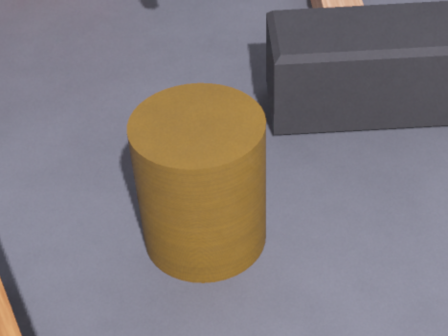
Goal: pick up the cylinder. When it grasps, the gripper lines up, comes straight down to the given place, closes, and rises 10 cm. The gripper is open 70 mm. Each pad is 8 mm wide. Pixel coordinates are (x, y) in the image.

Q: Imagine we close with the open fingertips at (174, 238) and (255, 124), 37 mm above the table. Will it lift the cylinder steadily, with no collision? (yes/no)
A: yes
